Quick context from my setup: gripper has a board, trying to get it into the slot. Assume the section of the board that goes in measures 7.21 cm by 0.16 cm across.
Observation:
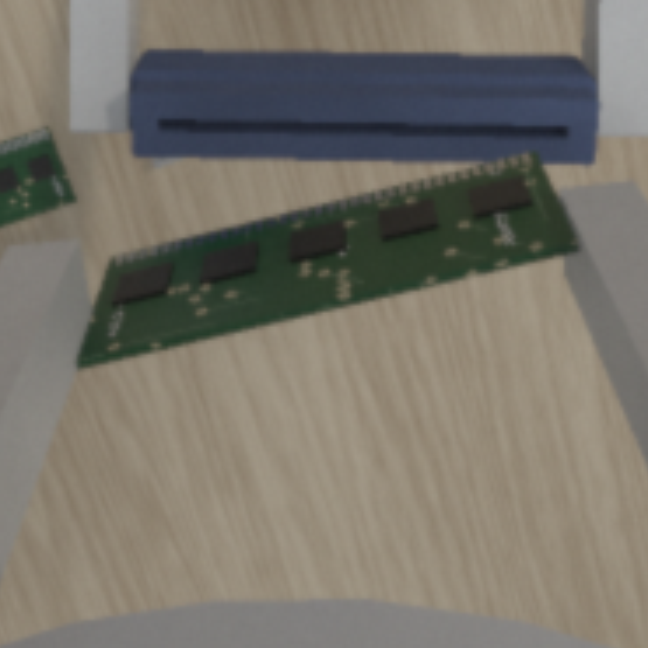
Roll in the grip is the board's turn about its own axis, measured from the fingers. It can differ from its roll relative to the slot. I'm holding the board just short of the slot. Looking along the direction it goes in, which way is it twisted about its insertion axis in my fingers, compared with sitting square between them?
Counterclockwise

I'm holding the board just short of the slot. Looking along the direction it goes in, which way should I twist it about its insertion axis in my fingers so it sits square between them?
Clockwise

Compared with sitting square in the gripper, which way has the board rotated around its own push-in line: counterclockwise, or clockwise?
It has rotated counterclockwise, by 8.6 degrees.

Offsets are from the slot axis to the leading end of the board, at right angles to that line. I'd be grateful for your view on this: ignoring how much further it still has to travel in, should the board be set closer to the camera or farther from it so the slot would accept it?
closer

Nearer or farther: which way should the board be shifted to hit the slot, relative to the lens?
Nearer

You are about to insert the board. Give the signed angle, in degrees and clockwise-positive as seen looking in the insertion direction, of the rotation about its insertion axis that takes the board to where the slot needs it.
+16.4°

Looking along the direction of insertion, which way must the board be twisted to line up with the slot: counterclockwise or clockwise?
clockwise

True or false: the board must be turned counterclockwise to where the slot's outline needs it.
False

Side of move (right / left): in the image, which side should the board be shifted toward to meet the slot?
Right

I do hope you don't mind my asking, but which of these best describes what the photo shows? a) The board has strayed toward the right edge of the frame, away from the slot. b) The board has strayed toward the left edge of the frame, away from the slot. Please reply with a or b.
b

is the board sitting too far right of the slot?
no
